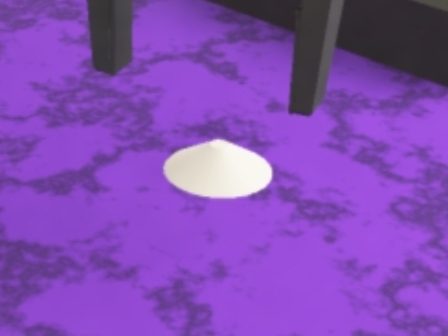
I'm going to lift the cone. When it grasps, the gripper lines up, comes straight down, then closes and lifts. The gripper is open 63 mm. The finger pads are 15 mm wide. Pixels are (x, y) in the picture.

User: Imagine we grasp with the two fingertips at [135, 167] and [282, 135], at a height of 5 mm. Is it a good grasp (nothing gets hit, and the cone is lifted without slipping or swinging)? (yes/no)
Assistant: no
